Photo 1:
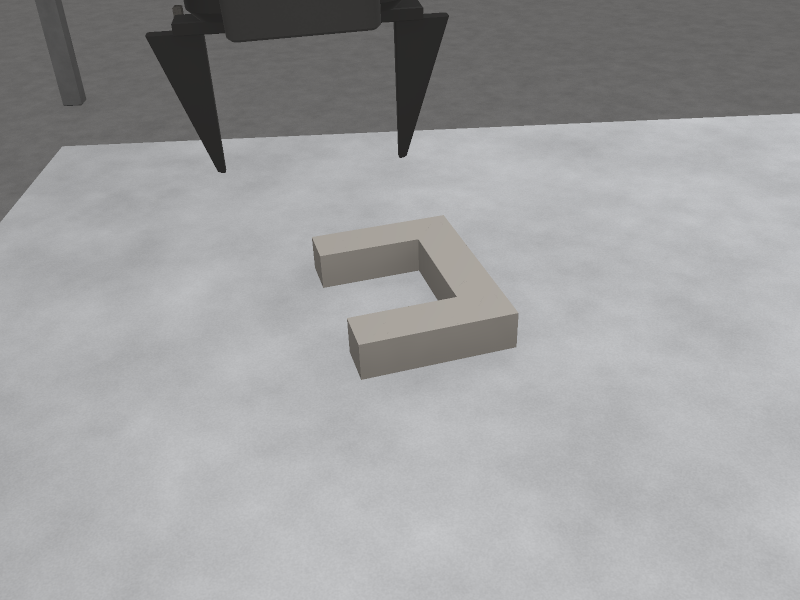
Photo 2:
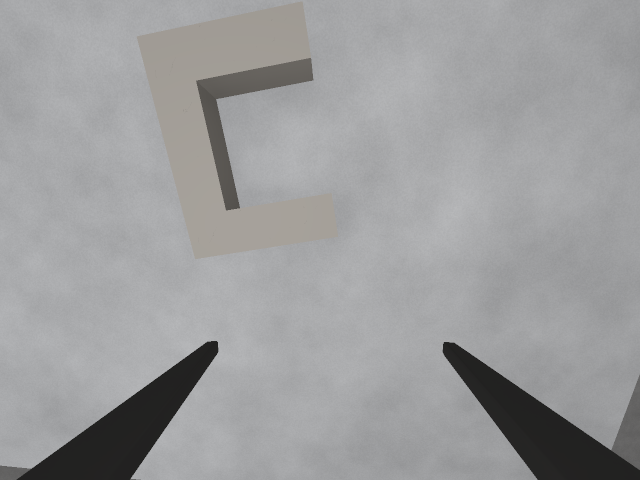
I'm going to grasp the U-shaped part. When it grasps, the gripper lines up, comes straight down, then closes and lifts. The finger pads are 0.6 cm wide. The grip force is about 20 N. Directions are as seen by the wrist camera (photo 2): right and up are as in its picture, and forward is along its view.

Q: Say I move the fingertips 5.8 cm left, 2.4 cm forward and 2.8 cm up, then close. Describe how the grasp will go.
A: The fingers miss it, and close on air.

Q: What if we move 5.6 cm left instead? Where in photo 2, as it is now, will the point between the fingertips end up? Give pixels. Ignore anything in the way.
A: [183, 347]
